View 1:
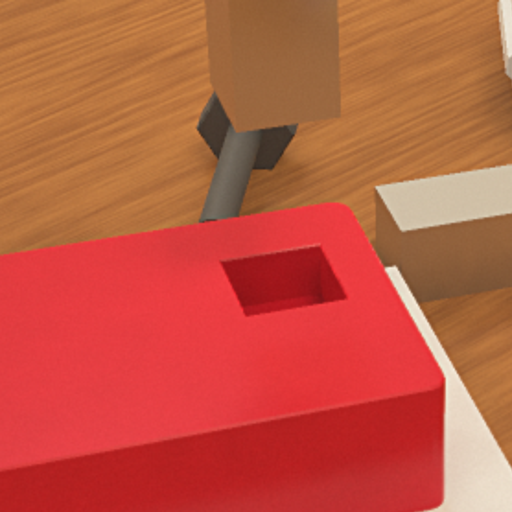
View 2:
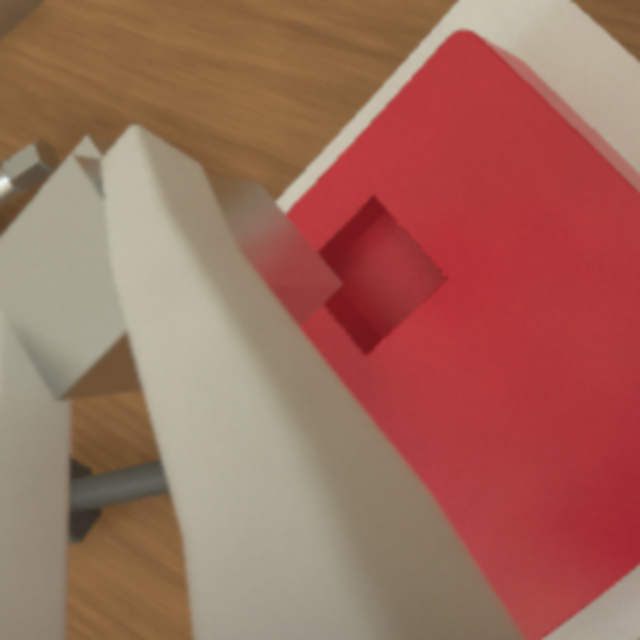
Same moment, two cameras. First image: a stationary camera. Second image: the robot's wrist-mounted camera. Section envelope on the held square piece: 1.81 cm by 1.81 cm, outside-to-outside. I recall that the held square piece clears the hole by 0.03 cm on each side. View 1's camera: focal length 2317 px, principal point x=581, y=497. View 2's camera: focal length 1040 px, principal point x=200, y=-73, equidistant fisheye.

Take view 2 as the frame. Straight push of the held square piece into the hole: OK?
Yes. It's lined up and straight, so guide it straight in.
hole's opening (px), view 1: x=283, y=279
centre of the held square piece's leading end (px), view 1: x=274, y=99
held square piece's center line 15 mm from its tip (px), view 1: x=271, y=19
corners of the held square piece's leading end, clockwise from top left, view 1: x=210, y=82, x=311, y=67, x=340, y=117, x=236, y=132
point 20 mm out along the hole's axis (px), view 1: x=279, y=183
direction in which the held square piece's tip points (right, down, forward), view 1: [-0.04, 0.78, 0.62]
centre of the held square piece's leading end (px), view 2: x=254, y=279
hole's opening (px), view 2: x=369, y=275
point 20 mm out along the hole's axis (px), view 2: x=312, y=277
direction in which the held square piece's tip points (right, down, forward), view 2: [0.55, 0.27, 0.79]
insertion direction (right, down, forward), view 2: [0.55, 0.27, 0.79]
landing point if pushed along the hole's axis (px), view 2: x=370, y=275
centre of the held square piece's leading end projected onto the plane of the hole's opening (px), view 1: x=283, y=279
